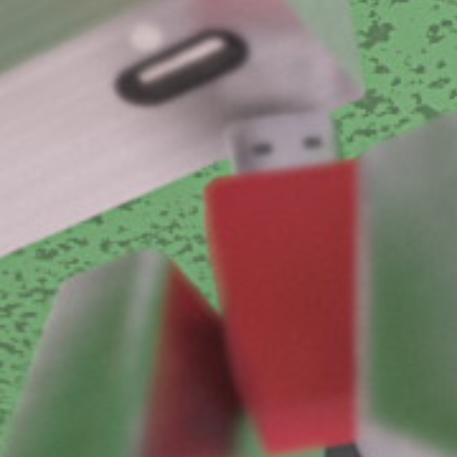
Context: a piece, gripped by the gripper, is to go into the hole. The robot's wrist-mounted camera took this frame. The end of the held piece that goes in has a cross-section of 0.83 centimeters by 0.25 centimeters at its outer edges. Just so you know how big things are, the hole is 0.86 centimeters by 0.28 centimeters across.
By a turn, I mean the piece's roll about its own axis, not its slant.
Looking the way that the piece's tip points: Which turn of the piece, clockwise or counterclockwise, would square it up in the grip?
Counterclockwise
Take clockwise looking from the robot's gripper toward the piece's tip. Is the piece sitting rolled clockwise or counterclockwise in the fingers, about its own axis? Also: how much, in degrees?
Clockwise, 32 degrees
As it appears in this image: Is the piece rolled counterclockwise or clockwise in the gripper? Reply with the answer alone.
Clockwise
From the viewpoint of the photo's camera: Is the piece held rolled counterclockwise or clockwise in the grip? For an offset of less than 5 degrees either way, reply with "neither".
Clockwise
